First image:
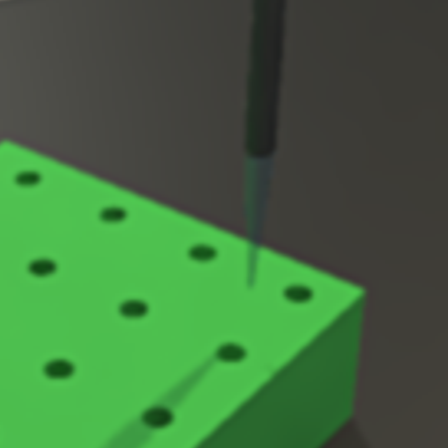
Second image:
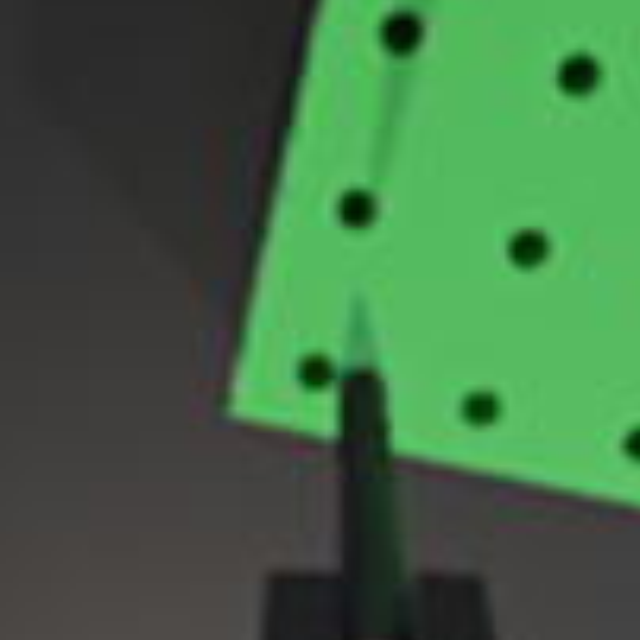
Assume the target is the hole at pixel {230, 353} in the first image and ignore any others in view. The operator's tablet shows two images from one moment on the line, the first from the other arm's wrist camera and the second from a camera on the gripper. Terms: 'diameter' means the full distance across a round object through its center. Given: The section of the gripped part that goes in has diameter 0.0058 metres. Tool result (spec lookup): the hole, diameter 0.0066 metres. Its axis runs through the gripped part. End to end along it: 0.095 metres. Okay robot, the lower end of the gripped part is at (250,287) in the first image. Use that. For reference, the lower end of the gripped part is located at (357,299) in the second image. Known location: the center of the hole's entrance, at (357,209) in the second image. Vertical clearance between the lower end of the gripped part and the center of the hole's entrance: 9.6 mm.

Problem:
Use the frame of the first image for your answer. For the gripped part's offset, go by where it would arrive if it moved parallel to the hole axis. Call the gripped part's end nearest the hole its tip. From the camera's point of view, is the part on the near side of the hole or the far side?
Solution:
The far side.

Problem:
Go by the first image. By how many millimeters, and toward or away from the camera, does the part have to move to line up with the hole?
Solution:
9.7 mm toward the camera.

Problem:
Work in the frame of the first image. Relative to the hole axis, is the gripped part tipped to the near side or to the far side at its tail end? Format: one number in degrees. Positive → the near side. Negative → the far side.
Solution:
-1

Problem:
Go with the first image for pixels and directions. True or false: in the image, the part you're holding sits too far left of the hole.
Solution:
False

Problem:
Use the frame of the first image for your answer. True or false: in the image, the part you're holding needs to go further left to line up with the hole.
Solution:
True
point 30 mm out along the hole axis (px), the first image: (235,232)
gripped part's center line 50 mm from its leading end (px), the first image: (265,66)
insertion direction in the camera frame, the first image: [0.02, 0.72, 0.70]
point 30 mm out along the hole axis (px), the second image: (362,269)
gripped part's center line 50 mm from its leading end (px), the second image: (365,448)
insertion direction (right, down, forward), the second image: [0.02, -0.38, 0.93]
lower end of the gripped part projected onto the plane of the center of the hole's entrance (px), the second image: (356,279)
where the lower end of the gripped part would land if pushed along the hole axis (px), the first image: (248,324)

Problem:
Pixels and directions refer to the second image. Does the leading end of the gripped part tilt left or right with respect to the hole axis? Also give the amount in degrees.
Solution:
0°

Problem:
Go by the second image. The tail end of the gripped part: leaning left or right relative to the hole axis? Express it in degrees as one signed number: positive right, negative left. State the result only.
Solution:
0

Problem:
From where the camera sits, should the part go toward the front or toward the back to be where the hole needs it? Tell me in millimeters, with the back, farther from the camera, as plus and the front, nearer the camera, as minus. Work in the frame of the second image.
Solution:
-10.3 mm
